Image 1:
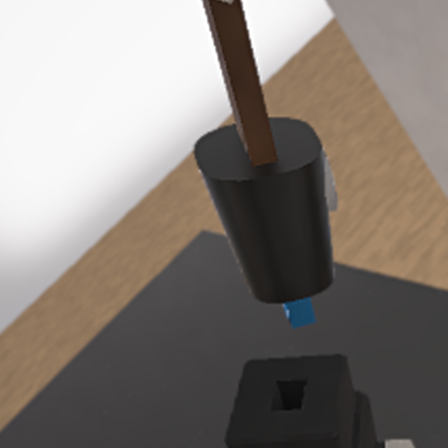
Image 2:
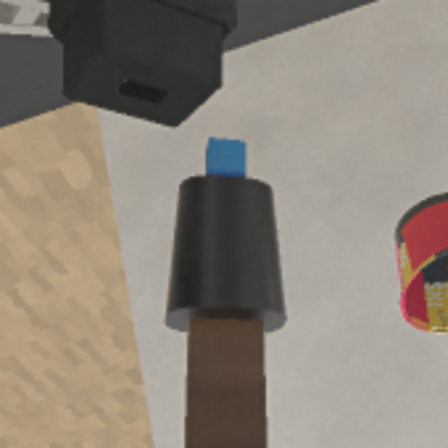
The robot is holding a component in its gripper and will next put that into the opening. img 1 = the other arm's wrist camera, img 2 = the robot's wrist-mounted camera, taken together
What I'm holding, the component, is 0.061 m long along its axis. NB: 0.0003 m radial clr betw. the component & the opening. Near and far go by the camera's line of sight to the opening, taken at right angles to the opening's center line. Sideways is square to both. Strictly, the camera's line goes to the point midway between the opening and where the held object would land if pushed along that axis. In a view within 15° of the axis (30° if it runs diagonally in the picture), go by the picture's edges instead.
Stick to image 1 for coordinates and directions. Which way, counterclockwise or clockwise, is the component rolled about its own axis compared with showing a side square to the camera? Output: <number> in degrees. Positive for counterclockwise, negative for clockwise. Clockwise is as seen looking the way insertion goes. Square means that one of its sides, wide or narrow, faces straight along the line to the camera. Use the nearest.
+5
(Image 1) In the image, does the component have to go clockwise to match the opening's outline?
Yes.
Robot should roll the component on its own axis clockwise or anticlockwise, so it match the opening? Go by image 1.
clockwise
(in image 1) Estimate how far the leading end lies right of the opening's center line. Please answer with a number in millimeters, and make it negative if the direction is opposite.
+3.3
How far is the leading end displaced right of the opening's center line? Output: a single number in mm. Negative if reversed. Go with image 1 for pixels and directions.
+3.3
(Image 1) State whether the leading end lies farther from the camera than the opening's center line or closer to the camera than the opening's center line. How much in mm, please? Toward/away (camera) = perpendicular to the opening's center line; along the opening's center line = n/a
8.7 mm farther
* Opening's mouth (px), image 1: [288, 394]
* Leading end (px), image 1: [300, 316]
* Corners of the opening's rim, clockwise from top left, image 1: [275, 380], [305, 378], [301, 408], [269, 410]
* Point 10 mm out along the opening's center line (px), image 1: [264, 315]
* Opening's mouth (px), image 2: [142, 93]
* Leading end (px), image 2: [226, 144]
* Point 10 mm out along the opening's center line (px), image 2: [141, 188]
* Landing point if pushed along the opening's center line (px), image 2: [225, 120]
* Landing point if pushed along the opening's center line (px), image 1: [305, 335]
